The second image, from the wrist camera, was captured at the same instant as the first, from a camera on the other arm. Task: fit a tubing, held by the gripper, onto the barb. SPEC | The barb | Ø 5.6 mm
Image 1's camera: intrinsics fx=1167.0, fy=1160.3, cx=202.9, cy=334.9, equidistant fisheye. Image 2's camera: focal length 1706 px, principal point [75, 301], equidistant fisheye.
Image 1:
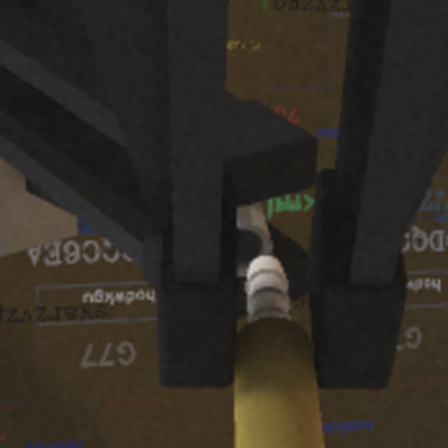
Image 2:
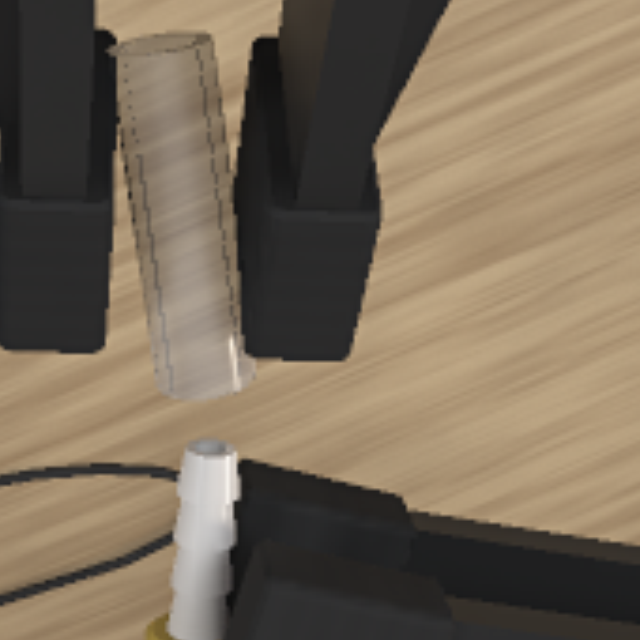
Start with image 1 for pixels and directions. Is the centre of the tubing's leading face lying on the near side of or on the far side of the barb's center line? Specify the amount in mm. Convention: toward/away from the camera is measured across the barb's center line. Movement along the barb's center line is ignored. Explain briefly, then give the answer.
Image 1: leading end at [242, 249], barb at [265, 269]
Image 2: leading end at [206, 381], barb at [211, 447]
Let g be the gap along the axis, d the offset away from image 1's camera, and s the offset to the right in image 1
s ≈ -2.9 mm
In image 1 it looks 3.1 mm out along the axis: 0.52 g - 0.85 d - 0.02 s = 3.1
In image 2 it looks 5.5 mm out along the axis: 0.93 g + 0.37 s = 5.5
Solving: g = 7.1 mm, d = 0.7 mm
So: 0.7 mm to the far side
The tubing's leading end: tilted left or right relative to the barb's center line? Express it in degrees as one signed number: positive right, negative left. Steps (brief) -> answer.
Leading end at [242, 249]
10 mm back along its center line: [237, 226]
If it were straight, that would be at [240, 215]
The difference has a component of 3.7 px left
At about 6.77 px/mm, that's 3.7 / 6.77 = 0.5 mm
Its tail end leans asin(0.5 / 10) = 3° that way, so its leading end points right
So: 3
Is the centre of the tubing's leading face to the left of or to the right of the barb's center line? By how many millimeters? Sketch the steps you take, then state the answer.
Leading end at [242, 249], barb at [265, 269]
Gap along the axis ≈ 7.1 mm
Pushed straight on, it lands at [243, 275]
Its miss has a component of 21.8 px left
Scale that way ≈ 7.42 px/mm
Offset = 21.8 / 7.42 = 2.9 mm
So: 2.9 mm left
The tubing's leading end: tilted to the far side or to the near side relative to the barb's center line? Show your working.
Leading end at [242, 249]
10 mm back along its center line: [237, 226]
If it were straight, that would be at [240, 215]
The difference has a component of 10.7 px to the far side
At about 5.88 px/mm, that's 10.7 / 5.88 = 1.8 mm
Its tail end leans asin(1.8 / 10) = 10° that way, so its leading end points to the near side
So: Near side
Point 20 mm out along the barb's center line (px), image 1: [259, 200]
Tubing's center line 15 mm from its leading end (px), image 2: [183, 211]
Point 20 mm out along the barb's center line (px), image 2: [225, 225]
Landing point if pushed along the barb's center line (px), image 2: [201, 460]
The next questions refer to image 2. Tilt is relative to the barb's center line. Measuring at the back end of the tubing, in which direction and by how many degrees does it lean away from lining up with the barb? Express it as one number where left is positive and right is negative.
+10°
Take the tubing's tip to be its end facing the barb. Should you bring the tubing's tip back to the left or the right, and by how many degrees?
The left, 10°
